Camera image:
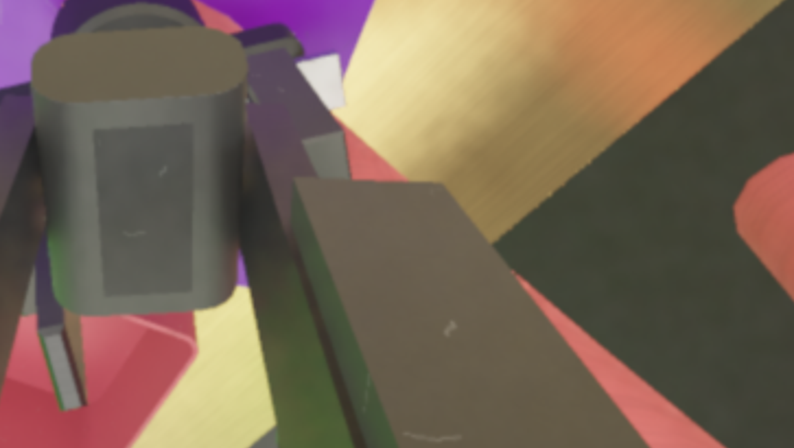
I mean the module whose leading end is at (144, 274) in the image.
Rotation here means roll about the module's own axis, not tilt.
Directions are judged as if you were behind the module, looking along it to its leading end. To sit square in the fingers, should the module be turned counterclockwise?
No

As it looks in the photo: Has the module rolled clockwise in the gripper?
No

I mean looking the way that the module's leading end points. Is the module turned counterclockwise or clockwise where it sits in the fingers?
Counterclockwise

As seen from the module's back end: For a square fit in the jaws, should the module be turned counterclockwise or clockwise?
Clockwise
